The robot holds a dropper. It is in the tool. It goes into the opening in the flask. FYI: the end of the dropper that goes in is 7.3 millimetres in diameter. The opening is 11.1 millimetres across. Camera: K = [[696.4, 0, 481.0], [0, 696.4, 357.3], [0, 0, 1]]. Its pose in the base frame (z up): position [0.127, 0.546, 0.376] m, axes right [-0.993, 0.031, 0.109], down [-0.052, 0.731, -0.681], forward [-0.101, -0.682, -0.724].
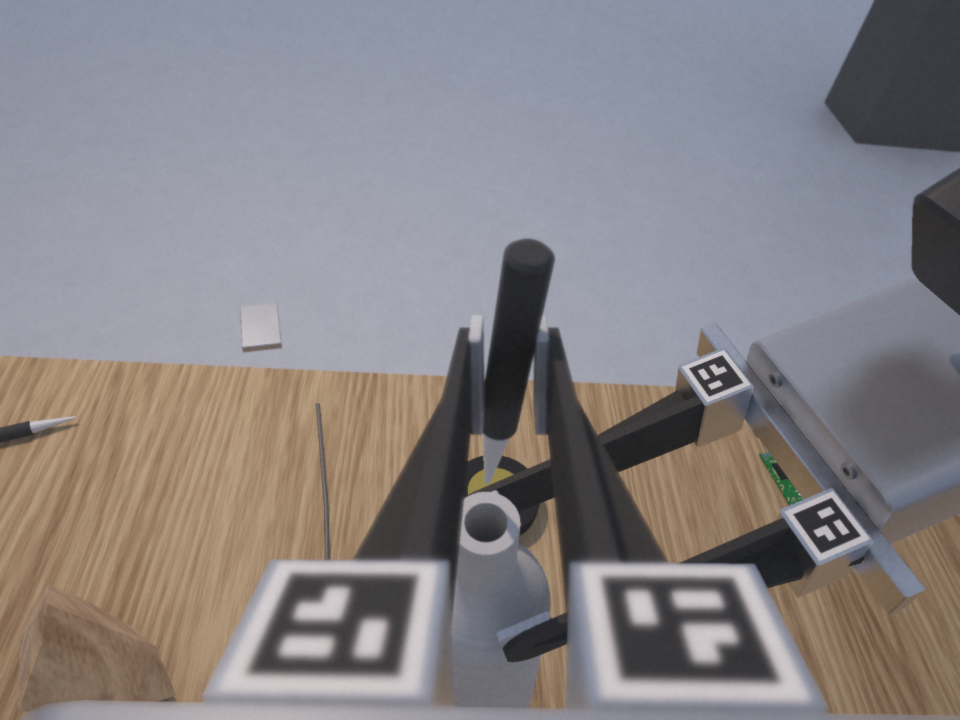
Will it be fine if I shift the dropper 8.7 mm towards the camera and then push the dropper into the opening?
Not yet. Swing the dropper's tail end 5° left, pivoting on its leading end. Then make that move, and guide it straight in.

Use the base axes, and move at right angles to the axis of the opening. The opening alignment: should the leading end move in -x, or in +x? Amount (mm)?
+x, 0.6 mm

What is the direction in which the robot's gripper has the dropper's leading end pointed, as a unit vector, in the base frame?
[-0.02, -0.04, -1.00]

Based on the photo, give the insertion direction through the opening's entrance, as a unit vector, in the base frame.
[-0.10, -0.04, -0.99]

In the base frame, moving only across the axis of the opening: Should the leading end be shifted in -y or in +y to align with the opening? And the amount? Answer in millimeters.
+y, 8.6 mm
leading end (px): (487, 481)
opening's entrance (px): (485, 522)
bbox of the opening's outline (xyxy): [464, 502, 507, 542]
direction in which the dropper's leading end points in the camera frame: [-0.09, 0.65, 0.76]
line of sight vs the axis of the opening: 27°
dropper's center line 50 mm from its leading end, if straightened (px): (490, 353)
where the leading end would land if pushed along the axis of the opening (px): (487, 492)
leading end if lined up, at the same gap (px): (486, 511)
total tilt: 5°
